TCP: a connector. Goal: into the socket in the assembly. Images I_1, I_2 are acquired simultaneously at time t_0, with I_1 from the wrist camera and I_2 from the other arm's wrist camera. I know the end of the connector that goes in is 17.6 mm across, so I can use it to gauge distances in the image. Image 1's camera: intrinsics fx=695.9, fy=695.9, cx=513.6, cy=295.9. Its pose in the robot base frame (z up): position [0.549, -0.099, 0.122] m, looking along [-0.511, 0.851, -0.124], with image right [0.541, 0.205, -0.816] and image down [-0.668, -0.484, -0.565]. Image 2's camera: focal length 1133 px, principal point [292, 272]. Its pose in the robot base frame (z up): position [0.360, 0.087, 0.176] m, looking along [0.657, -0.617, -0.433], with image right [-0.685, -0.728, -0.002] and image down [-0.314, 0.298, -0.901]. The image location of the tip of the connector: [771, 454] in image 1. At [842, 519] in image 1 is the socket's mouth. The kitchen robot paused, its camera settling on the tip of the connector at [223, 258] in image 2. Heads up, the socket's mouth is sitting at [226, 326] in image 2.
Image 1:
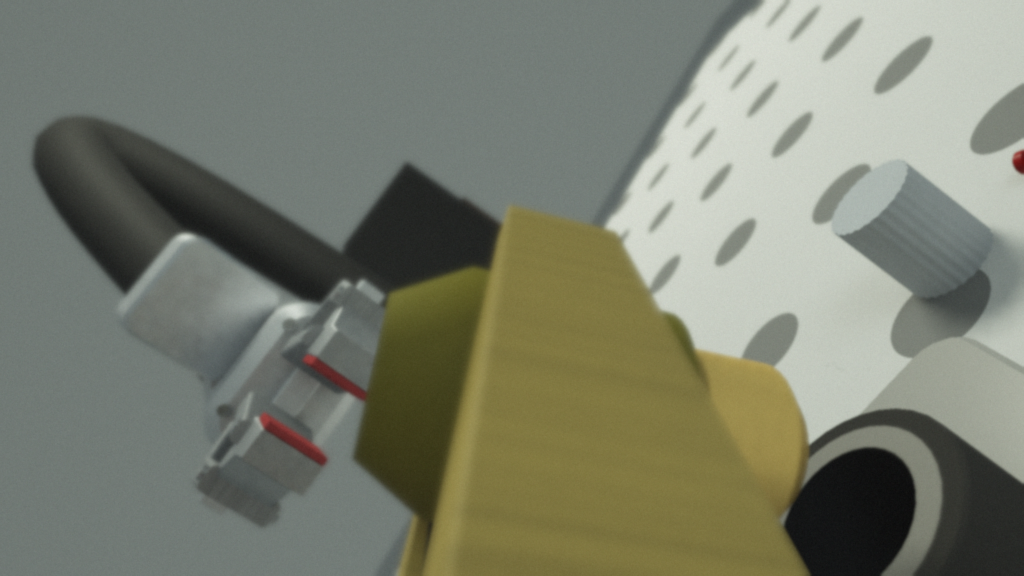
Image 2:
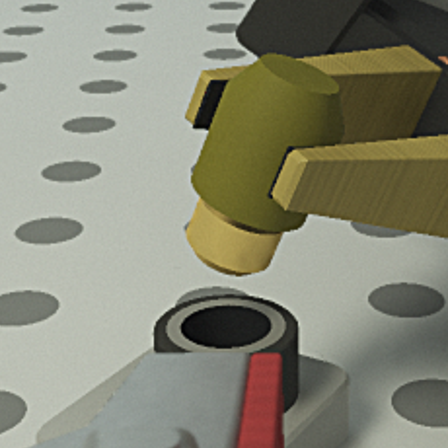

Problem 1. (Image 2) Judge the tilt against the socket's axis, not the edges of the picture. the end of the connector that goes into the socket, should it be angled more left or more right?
right
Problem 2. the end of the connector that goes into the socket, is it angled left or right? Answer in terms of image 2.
left
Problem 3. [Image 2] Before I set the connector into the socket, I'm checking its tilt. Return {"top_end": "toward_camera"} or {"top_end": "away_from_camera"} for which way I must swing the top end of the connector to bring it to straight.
{"top_end": "away_from_camera"}
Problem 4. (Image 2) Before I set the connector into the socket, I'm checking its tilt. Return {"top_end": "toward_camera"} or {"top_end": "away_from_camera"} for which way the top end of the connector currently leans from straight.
{"top_end": "toward_camera"}
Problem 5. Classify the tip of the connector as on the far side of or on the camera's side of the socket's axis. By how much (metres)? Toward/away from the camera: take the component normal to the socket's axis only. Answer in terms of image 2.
far side, 0.004 m
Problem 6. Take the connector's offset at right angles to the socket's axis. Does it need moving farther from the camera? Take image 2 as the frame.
No.
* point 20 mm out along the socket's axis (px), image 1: [698, 419]
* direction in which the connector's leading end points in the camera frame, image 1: [0.96, 0.22, 0.17]
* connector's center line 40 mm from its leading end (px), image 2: [299, 76]
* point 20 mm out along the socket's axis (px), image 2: [223, 233]
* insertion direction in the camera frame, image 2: [0.00, 0.90, 0.43]
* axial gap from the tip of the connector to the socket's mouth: 0.013 m
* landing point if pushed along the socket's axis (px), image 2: [225, 317]
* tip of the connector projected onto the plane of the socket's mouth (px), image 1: [869, 522]
